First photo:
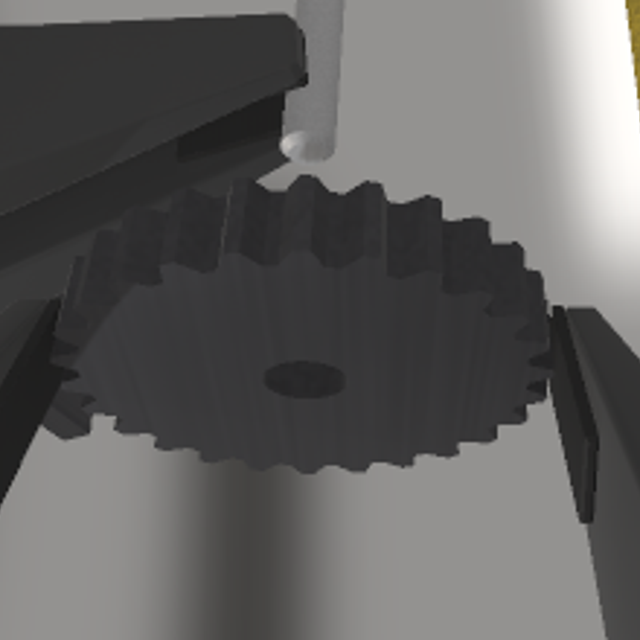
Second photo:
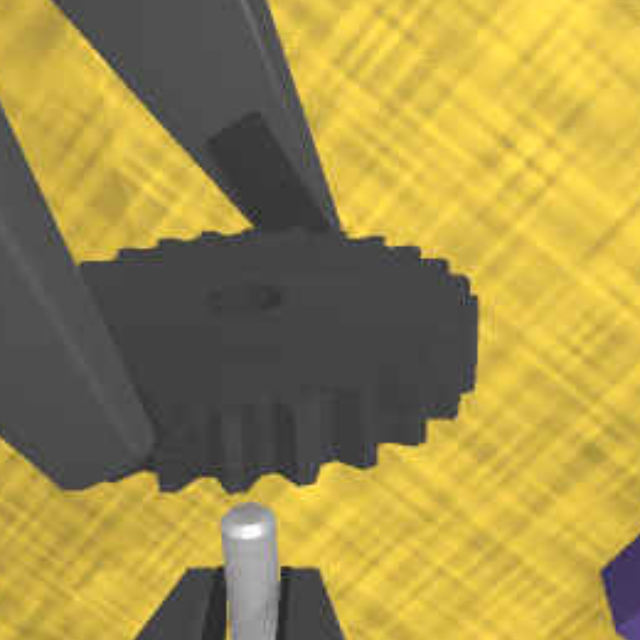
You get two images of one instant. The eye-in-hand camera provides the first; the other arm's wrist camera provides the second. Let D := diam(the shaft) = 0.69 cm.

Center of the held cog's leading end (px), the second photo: (249, 361)
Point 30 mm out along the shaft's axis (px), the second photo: (229, 290)
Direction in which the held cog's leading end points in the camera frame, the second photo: [0.04, 0.94, 0.33]
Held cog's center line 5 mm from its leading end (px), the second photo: (246, 322)
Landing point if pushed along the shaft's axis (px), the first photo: (321, 159)
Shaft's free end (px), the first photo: (307, 154)
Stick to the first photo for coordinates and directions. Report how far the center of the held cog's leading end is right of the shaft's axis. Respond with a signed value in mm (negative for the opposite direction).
1.8
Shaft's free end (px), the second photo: (247, 513)
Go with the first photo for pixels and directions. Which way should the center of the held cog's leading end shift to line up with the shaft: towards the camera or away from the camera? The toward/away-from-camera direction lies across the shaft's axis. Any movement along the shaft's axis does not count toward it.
Towards
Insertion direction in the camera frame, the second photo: [0.04, 0.94, 0.33]
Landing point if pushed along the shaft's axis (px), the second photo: (259, 506)
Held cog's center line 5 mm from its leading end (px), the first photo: (307, 352)
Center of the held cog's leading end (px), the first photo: (310, 309)
